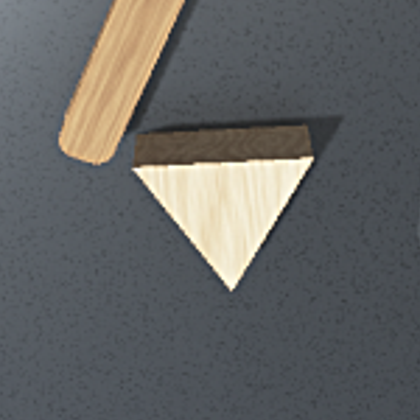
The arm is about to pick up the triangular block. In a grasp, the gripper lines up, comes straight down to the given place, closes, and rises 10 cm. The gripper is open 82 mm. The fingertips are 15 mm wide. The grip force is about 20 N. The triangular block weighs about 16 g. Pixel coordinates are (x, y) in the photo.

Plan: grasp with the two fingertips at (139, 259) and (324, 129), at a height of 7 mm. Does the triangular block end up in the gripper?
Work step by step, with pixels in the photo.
Way in: clear.
The fingers overlap it by 11 mm from their tips.
Width at the pads: 52 mm
Once gripped, the pads press on it about 5° from head-on.
Weight: about 16 g
Center of mass: (225, 190), 9 mm horizontally from the middle of where it's gripped
The pads can hold that.
Answer: Yes
